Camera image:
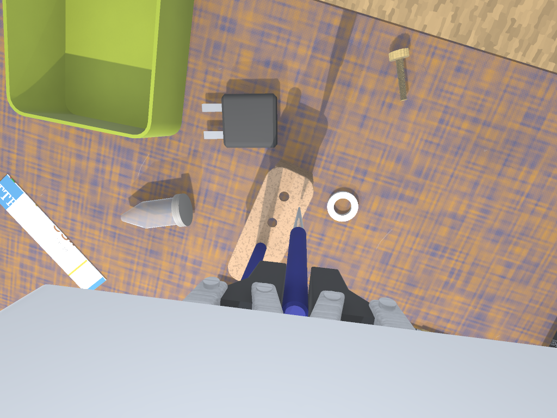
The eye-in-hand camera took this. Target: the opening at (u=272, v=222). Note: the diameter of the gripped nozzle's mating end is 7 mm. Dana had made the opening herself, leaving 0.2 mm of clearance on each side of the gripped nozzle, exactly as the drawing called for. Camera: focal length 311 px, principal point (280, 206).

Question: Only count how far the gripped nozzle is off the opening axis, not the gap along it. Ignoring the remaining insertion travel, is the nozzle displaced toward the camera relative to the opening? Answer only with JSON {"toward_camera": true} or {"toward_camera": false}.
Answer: {"toward_camera": true}

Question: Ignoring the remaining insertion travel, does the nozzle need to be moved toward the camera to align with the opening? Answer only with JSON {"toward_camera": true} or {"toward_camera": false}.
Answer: {"toward_camera": false}

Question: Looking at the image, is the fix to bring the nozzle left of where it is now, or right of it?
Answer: The fix is to bring it left.

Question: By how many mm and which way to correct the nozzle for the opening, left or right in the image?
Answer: 16.7 mm left

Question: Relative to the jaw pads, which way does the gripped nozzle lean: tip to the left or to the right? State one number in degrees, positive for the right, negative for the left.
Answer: -1

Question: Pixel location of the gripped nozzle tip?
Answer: (299, 207)

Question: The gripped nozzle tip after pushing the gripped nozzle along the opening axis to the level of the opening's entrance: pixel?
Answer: (299, 205)
